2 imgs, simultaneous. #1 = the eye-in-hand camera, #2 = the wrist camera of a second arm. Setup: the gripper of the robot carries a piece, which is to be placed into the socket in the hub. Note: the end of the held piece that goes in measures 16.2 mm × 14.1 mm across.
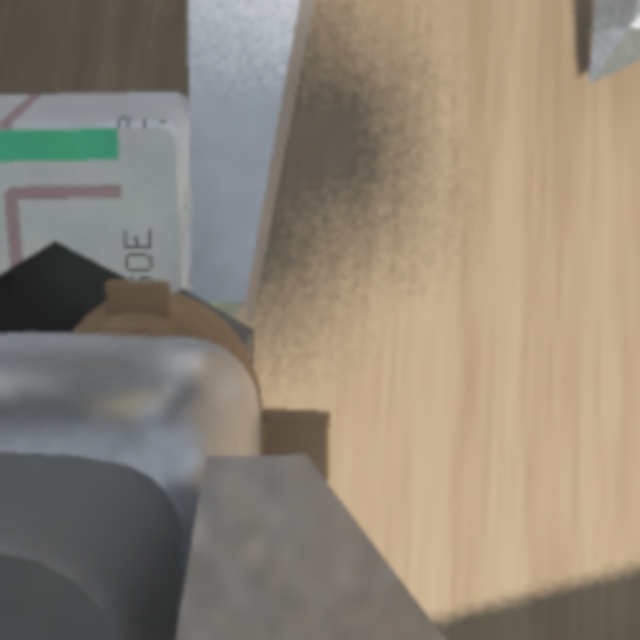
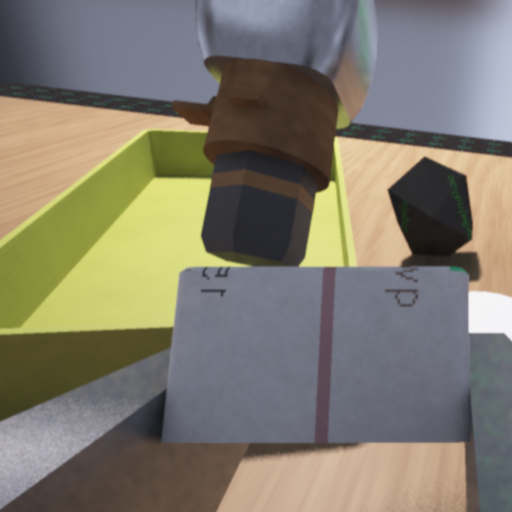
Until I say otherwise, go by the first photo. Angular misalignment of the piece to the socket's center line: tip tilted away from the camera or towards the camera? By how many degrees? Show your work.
If it were straight, the piece would be seen about 21° from end-on
It's seen about 20° from end-on
Its rear end leans 21 - 20 = 1° towards the camera, so its tip points away from the camera
=> Away, 1 deg
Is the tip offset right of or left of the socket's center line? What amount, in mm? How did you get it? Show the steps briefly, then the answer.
Tip at (189, 359), socket at (61, 329)
Gap along the axis ≈ 6.8 mm
Pushed straight in, it lands at (192, 337)
Its miss has a component of 127.6 px right
Scale that way ≈ 9.31 px/mm
Offset = 127.6 / 9.31 = 13.7 mm
=> Right, 13.7 mm
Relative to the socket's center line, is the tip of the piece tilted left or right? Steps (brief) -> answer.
Tip at (189, 359)
50 mm back along its center line: (46, 575)
If it were straight, that would be at (145, 619)
The difference has a component of 108.0 px left
At about 15.1 px/mm, that's 108.0 / 15.1 = 7.2 mm
Its rear end leans asin(7.2 / 50) = 8° that way, so its tip points right
=> Right
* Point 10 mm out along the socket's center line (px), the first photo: (46, 361)
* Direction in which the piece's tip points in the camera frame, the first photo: [0.14, -0.29, 0.95]
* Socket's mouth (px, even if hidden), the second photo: (336, 301)
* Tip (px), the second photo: (252, 261)
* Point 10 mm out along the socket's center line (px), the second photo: (339, 240)
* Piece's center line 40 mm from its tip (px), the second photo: (294, 34)
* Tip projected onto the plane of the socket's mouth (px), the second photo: (249, 302)
